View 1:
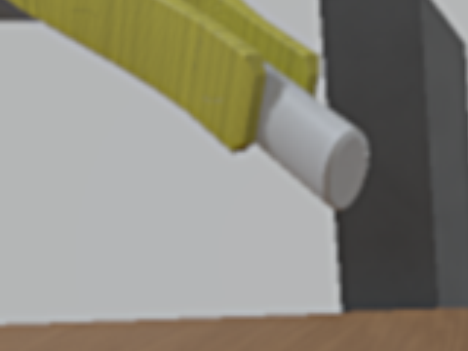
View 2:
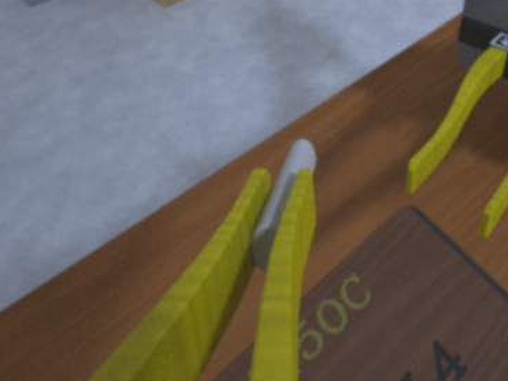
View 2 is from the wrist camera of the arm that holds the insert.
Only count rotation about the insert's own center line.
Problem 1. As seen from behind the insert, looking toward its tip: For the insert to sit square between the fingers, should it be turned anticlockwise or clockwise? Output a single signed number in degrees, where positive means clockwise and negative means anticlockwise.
-4
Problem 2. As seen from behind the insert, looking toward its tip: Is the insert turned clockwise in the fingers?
yes
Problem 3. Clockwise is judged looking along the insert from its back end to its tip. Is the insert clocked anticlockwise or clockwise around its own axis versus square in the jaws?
clockwise
